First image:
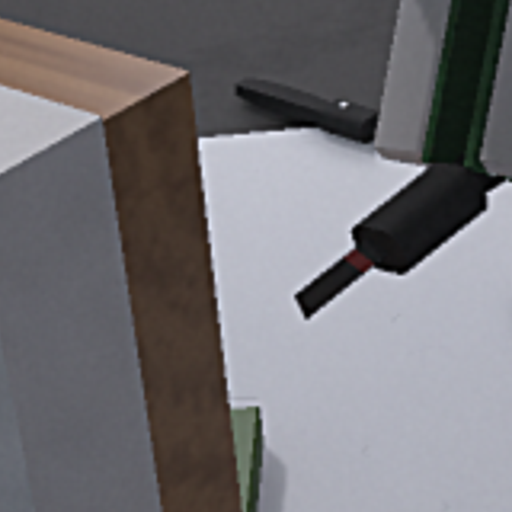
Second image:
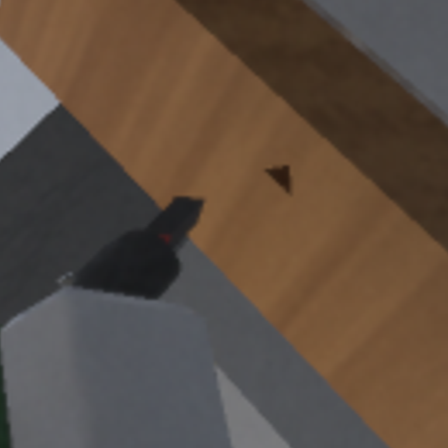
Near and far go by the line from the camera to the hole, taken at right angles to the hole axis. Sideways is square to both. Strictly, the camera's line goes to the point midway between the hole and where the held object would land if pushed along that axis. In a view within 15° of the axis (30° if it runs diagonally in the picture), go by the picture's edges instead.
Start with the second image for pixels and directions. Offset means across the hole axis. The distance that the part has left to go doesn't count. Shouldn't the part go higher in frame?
No

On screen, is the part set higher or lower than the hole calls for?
higher

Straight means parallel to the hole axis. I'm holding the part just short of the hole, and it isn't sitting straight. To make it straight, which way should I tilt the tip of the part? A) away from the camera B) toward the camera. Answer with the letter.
B

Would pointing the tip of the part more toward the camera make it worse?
No

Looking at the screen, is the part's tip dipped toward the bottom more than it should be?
No

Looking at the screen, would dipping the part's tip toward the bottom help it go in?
Yes

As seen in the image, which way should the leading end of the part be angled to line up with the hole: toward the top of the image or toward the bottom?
bottom

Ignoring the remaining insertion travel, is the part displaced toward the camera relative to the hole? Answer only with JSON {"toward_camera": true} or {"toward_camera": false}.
{"toward_camera": true}
